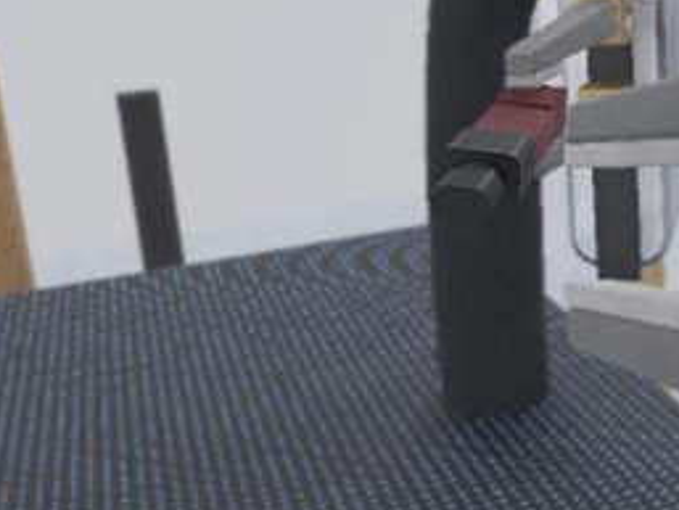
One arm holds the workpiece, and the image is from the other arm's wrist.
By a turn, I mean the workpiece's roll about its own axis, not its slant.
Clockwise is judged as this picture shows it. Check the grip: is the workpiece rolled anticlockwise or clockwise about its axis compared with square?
Clockwise
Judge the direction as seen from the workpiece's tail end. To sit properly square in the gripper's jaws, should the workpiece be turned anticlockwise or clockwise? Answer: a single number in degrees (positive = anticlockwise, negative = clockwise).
-9
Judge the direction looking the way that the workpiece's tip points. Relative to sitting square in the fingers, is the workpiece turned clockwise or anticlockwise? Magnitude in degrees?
9° anticlockwise
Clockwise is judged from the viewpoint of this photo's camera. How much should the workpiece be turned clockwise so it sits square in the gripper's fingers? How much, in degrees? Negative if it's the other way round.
-9
